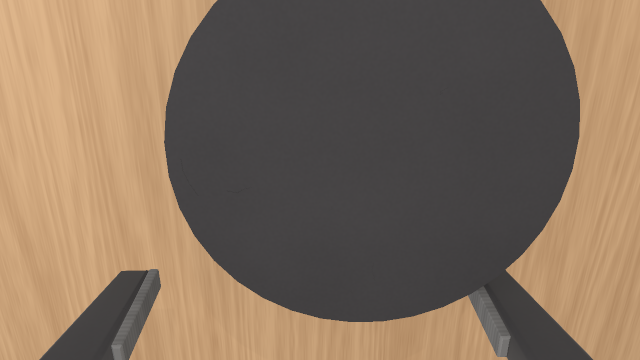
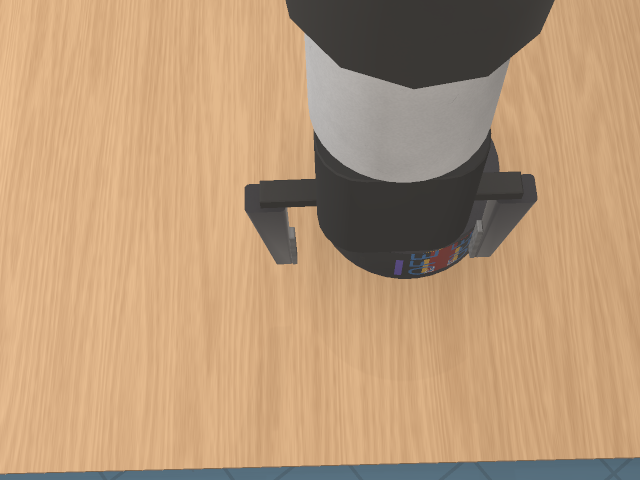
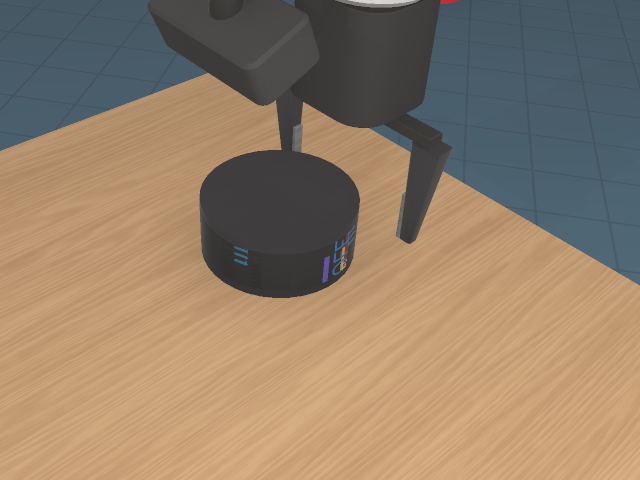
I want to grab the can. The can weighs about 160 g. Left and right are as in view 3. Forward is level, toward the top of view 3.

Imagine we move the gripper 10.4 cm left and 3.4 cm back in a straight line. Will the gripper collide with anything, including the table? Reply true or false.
true
